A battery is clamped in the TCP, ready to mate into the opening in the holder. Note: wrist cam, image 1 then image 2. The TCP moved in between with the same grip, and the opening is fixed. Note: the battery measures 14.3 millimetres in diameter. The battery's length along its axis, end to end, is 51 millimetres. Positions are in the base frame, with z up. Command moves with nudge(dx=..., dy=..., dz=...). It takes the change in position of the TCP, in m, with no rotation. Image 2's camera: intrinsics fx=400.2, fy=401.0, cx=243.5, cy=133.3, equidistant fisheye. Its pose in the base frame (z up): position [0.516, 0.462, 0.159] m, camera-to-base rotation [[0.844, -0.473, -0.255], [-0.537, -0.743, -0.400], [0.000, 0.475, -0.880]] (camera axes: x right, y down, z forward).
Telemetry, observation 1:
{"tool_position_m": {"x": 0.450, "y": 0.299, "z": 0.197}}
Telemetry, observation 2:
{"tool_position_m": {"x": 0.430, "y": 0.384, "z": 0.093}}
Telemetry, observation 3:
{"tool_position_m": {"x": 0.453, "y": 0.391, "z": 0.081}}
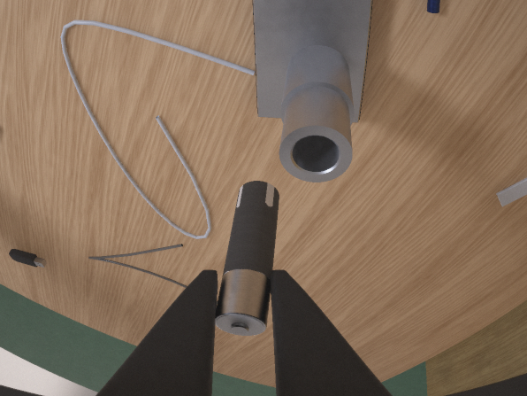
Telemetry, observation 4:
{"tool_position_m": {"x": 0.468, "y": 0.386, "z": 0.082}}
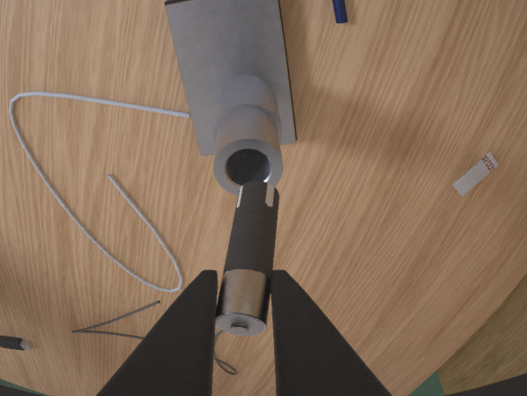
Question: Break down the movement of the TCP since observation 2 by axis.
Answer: {"x": 0.038, "y": 0.002, "z": -0.011}
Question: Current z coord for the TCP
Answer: 0.082
